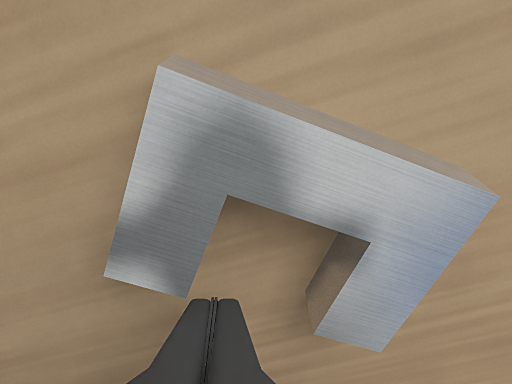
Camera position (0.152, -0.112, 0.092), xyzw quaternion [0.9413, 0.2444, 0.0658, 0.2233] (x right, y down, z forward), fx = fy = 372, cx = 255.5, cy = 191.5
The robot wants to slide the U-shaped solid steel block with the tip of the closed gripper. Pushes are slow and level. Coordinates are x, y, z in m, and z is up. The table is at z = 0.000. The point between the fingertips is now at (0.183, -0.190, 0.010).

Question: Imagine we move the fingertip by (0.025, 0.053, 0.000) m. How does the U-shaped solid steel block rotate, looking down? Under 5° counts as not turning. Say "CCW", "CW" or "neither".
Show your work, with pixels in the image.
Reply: The push goes from (215, 317) to (395, 216).
In the image, it goes mostly right.
The center of mass is at (295, 206).
The push's line passes below the center of mass.
Pushing right, below the center of mass, turns it counterclockwise.
Answer: CCW
